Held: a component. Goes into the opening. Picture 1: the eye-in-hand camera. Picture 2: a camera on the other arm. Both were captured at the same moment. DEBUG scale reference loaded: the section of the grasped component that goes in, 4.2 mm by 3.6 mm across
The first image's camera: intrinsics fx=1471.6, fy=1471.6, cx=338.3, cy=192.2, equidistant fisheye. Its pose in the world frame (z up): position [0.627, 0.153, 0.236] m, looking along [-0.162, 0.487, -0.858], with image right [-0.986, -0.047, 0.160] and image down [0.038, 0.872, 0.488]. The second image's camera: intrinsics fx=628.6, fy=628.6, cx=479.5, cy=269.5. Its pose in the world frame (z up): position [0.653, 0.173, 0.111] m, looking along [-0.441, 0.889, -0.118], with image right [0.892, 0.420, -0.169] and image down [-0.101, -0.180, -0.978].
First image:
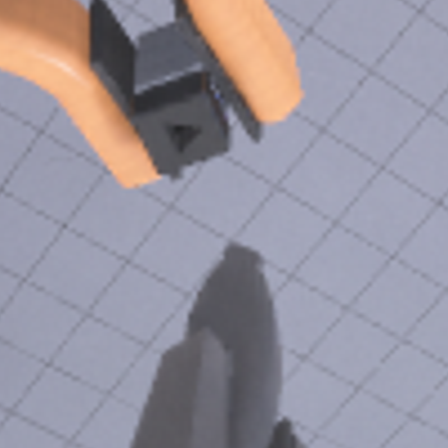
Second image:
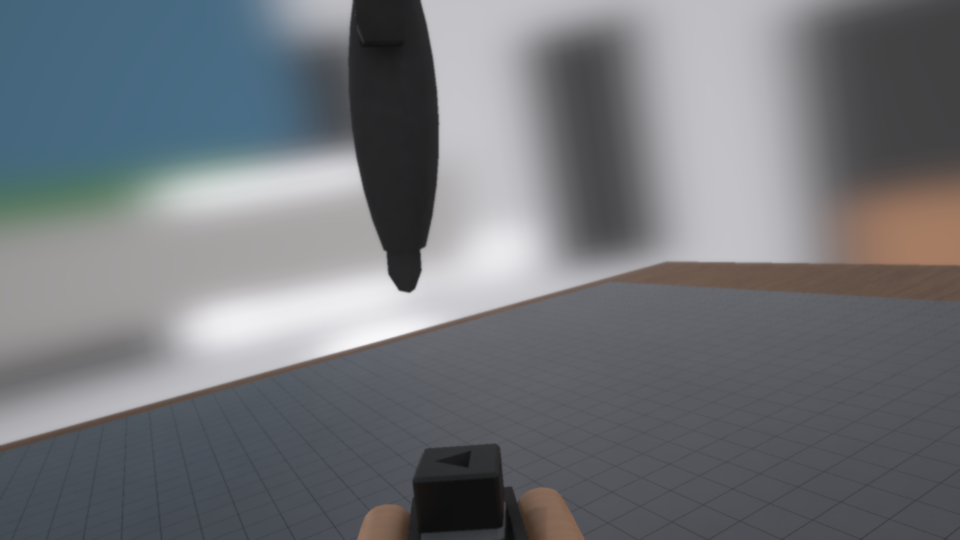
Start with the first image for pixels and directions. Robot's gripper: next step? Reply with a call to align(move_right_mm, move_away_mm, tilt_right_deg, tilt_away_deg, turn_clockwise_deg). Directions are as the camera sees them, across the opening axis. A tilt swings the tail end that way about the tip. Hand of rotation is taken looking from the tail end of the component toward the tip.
align(-6.3, -3.6, 4, 3, -11)
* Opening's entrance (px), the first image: (181, 135)
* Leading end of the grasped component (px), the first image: (241, 249)
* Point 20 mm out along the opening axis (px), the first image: (181, 227)
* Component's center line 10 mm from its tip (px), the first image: (237, 299)
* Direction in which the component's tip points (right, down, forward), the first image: [-0.02, -0.47, 0.88]
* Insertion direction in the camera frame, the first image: [-0.09, -0.52, 0.85]
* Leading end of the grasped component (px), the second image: (407, 291)
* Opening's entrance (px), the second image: (457, 459)
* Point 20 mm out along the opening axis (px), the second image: (440, 289)
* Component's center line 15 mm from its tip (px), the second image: (399, 166)
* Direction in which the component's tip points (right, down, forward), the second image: [0.05, 0.98, 0.20]
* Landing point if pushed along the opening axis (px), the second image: (424, 443)
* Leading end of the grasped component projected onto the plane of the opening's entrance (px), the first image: (235, 160)
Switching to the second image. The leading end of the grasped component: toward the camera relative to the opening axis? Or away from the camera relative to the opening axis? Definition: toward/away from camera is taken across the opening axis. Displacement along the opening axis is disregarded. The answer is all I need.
Away
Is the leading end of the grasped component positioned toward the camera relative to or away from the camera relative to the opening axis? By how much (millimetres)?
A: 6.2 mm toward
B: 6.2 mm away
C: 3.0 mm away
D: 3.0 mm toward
B
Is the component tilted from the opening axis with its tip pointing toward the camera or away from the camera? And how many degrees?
Away, 5 degrees
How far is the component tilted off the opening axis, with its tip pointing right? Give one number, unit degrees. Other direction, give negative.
-2
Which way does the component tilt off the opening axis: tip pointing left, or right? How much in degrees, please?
Left, 2 degrees
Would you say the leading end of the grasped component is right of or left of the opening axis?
Left
